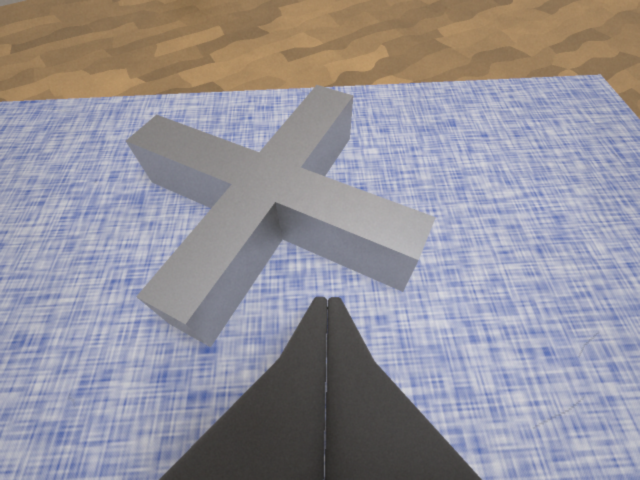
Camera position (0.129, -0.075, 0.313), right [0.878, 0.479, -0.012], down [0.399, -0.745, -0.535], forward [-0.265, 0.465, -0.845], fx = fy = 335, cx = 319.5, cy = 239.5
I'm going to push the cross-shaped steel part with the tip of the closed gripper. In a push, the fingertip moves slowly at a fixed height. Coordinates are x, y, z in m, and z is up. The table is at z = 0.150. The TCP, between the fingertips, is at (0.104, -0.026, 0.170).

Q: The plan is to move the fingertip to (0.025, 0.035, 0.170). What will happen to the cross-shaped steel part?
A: It slides along with almost no turn.
